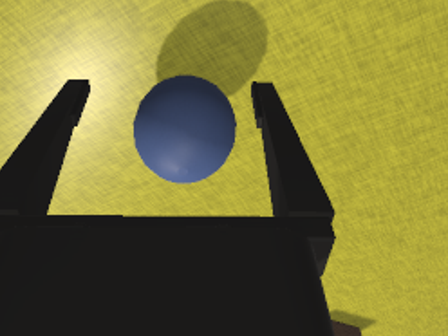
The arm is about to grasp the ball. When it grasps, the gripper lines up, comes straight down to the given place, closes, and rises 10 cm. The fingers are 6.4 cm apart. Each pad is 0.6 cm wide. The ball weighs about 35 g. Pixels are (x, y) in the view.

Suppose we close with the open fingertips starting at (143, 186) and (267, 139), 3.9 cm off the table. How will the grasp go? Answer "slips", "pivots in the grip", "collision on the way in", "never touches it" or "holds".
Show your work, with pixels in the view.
Way in: clear.
The fingers overlap it by 0.8 cm from their tips.
They meet a corner or a slope.
That's too steep for friction to hold.
Answer: slips
